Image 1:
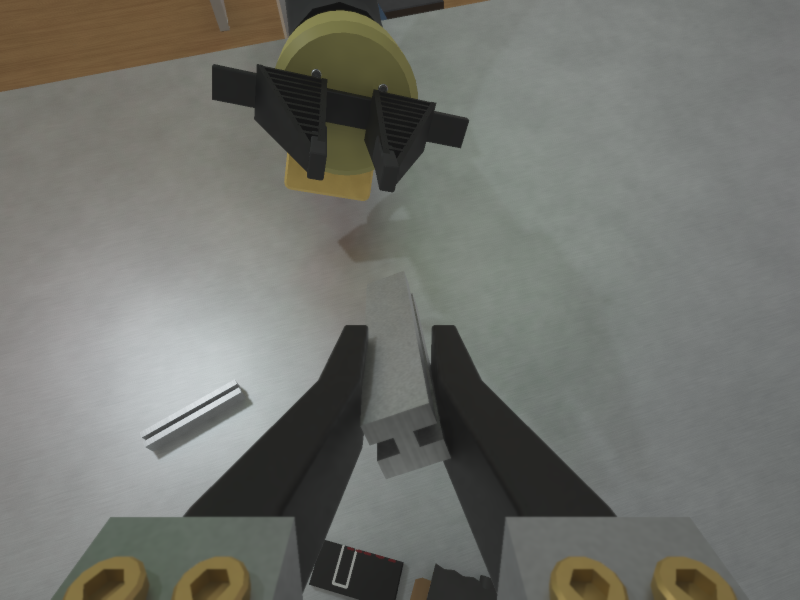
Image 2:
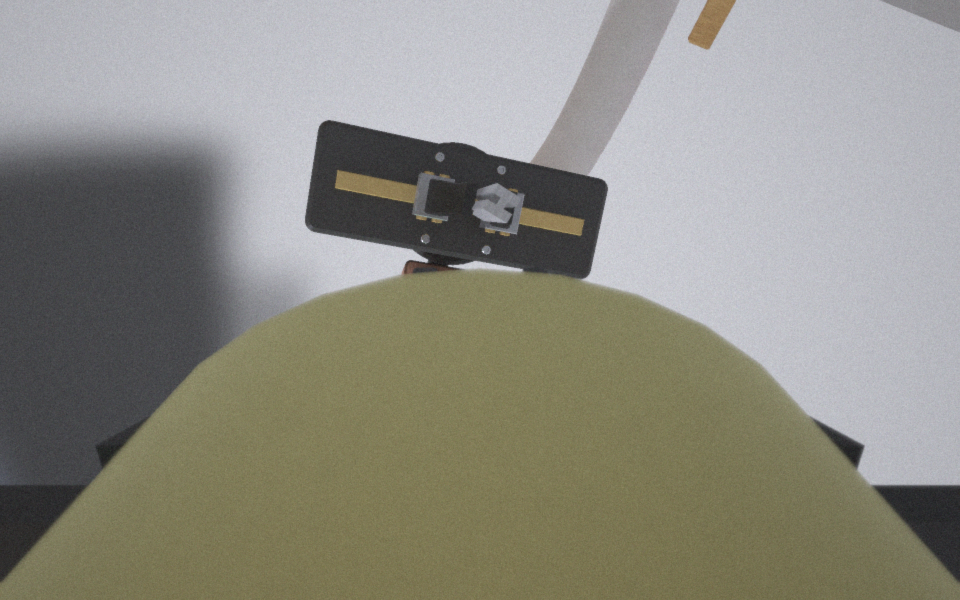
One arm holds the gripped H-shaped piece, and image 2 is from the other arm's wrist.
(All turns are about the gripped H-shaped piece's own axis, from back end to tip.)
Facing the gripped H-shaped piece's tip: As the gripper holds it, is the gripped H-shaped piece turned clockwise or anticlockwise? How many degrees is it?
Clockwise, 20 deg
